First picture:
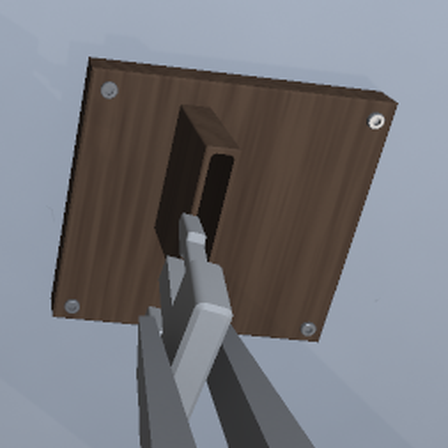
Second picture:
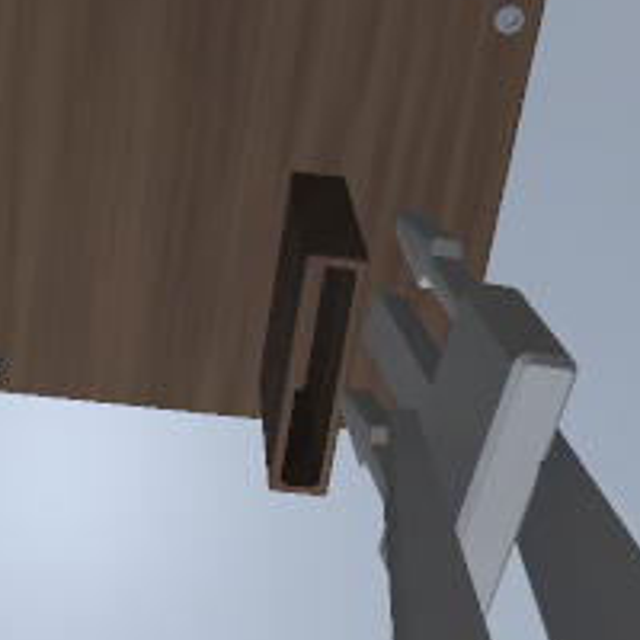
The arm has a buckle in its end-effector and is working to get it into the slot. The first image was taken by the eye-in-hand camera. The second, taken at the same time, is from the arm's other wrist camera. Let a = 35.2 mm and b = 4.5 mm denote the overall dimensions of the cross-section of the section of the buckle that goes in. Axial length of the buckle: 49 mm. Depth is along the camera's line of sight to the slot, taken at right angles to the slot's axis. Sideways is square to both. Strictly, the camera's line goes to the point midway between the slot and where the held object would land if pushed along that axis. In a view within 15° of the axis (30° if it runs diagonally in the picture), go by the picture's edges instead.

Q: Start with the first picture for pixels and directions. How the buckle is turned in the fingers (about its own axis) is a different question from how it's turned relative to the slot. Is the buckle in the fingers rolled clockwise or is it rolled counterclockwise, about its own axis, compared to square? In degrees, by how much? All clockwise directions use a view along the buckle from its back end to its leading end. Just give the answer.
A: Clockwise, 15°
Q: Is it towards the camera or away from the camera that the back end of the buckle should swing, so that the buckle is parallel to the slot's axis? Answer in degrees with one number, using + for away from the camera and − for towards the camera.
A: 4
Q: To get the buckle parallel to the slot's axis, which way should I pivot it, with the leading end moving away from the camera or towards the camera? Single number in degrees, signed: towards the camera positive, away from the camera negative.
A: 4
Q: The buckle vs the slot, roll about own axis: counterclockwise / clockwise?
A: Clockwise
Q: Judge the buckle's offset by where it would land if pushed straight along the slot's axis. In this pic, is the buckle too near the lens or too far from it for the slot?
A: Too far
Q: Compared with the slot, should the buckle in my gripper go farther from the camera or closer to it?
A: It should go closer to the camera.
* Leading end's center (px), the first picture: [171, 268]
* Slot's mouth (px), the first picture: [207, 221]
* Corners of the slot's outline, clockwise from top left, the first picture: [211, 152], [235, 155], [203, 284], [180, 282]
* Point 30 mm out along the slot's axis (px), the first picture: [237, 282]
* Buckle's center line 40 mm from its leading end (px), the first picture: [181, 362]
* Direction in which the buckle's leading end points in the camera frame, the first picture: [0.11, -0.41, 0.91]
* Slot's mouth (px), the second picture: [317, 380]
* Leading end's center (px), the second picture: [383, 314]
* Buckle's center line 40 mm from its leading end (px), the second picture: [472, 470]
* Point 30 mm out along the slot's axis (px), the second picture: [337, 496]
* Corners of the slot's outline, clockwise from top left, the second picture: [316, 264], [358, 269], [318, 488], [279, 484]
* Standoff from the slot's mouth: 3 mm
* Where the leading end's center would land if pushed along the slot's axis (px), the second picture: [381, 305]
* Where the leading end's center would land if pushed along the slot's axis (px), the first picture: [169, 263]
